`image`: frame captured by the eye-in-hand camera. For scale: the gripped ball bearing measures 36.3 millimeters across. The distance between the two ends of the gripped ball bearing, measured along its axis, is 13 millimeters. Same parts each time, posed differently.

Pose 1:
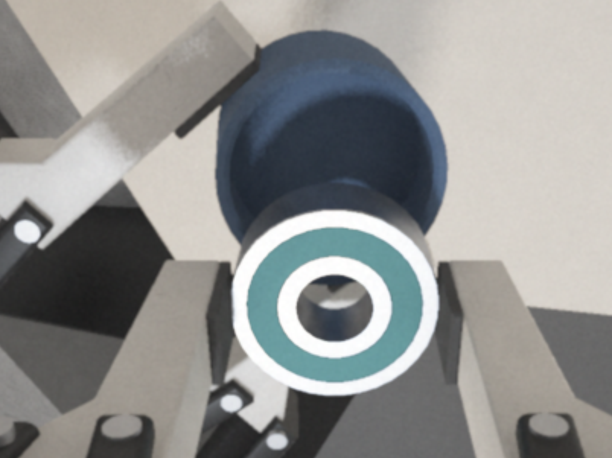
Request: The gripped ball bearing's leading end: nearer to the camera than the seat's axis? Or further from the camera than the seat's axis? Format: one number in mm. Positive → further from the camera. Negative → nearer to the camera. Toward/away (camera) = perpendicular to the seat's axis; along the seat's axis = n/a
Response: +17.2
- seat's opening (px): [333, 180]
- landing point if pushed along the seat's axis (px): [333, 271]

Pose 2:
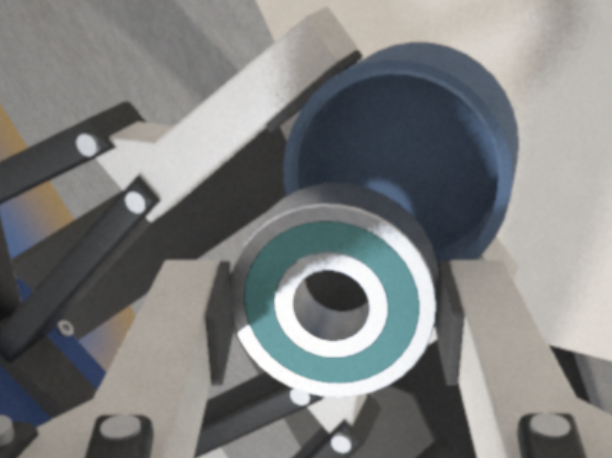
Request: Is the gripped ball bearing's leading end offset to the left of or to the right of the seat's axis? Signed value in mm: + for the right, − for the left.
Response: -8.9
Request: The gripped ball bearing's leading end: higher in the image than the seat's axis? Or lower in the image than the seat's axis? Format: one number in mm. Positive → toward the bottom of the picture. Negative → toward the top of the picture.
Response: +17.8
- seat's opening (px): [394, 181]
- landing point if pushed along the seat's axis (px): [345, 269]

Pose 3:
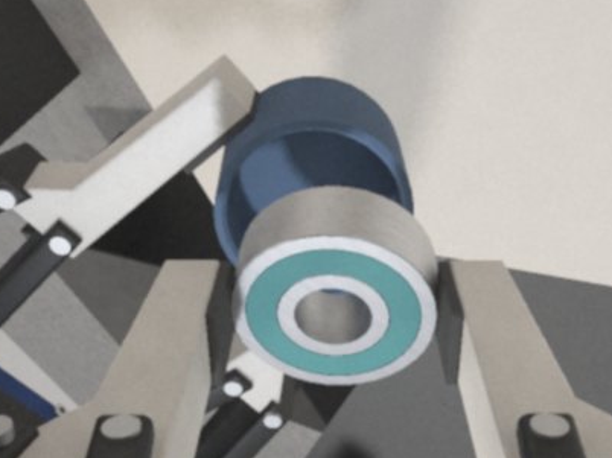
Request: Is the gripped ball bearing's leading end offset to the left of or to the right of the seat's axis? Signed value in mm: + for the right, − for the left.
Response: +3.9
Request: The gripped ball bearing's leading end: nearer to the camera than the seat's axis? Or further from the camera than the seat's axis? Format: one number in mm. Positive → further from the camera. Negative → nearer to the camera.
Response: -0.7
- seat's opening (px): [314, 217]
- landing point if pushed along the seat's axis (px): [333, 213]

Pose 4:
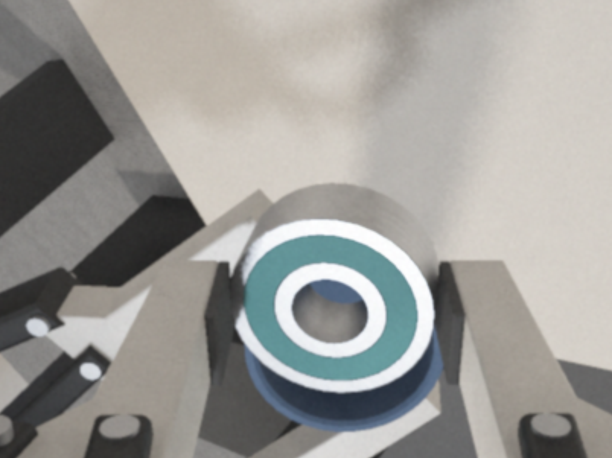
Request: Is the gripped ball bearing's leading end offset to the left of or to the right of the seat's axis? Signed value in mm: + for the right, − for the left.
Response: -0.3
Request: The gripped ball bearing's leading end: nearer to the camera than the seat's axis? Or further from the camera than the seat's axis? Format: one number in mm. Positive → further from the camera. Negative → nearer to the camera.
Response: -21.5
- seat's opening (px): [345, 352]
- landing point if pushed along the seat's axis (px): [341, 257]

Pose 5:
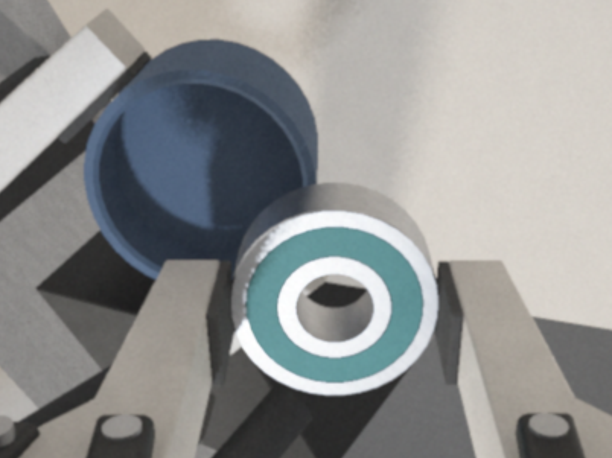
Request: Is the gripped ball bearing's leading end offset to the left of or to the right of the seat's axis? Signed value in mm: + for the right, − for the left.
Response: +26.5
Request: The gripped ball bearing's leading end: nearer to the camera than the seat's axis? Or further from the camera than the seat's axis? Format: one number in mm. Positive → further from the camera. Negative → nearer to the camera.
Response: +10.8
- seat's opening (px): [201, 188]
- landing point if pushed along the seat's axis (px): [334, 267]

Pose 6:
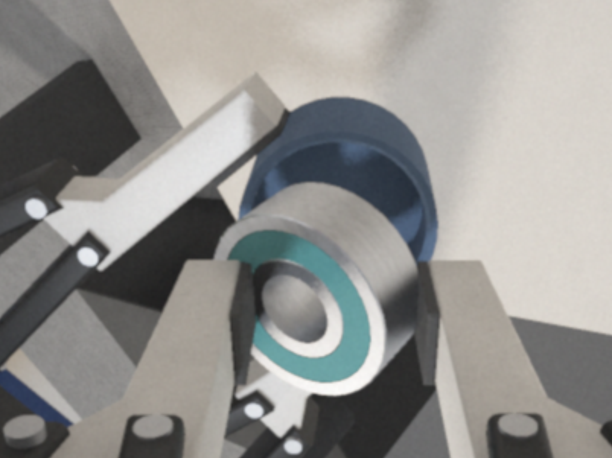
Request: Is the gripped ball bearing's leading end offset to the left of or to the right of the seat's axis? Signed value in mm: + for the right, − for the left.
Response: 0.0
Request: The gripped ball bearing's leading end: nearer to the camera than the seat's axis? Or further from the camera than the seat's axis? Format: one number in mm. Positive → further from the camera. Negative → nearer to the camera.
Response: -0.2
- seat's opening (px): [337, 230]
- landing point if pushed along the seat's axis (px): [337, 229]

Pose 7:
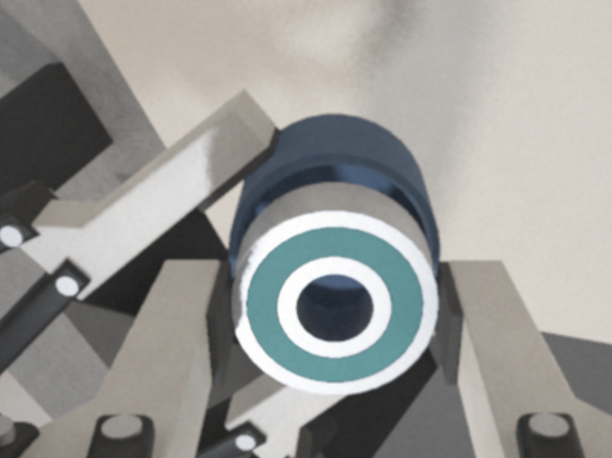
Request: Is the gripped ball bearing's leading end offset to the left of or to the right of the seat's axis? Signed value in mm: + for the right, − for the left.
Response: 0.0
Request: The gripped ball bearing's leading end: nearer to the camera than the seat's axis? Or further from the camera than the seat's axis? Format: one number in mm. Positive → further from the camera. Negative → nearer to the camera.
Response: -0.1
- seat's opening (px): [334, 257]
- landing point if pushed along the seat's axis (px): [334, 256]

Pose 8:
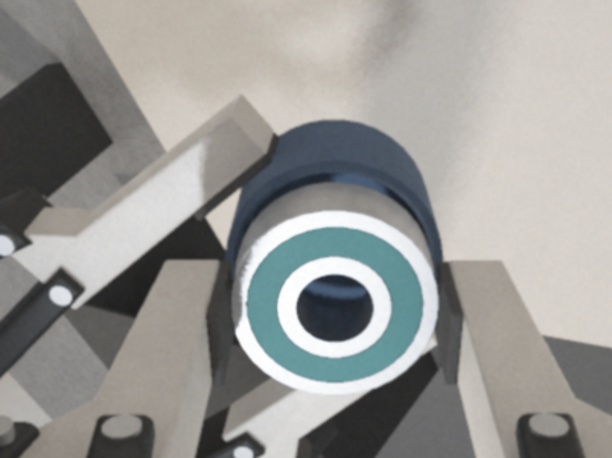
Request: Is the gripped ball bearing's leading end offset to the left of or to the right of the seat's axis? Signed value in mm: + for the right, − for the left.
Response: 0.0
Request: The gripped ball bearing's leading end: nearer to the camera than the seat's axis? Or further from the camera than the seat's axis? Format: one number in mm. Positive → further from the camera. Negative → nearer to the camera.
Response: 0.0
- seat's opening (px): [334, 266]
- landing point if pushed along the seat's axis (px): [334, 266]
